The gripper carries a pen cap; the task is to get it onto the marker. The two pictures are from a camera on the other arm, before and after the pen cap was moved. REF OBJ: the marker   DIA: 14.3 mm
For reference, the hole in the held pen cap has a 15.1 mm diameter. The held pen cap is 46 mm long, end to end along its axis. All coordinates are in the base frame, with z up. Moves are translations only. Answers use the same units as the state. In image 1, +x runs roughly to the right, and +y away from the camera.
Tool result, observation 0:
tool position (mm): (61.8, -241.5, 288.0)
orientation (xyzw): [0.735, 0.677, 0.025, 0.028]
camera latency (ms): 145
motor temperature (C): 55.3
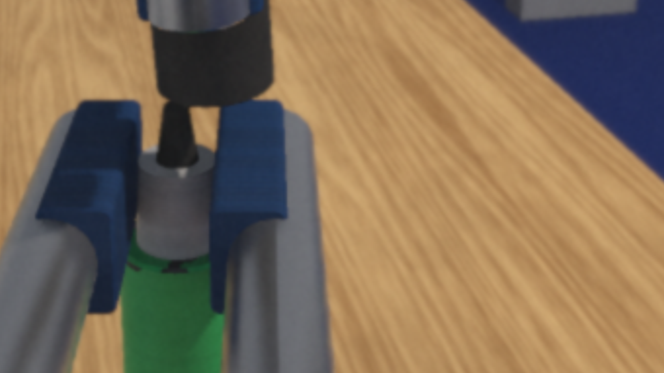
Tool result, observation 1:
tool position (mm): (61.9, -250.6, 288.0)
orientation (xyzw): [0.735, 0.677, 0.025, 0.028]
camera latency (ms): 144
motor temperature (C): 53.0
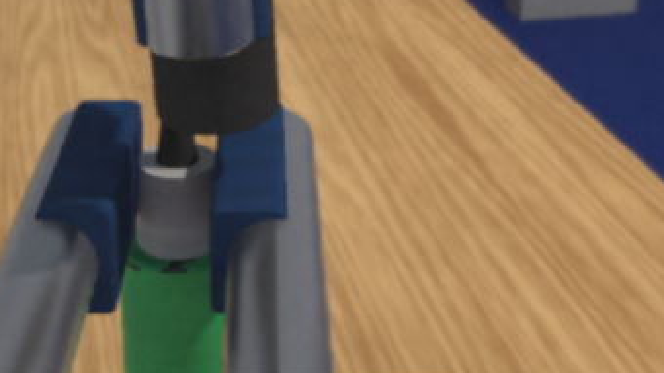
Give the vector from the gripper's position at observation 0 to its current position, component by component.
(0.1, -9.1, 0.0)

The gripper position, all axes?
(61.9, -250.6, 288.0)
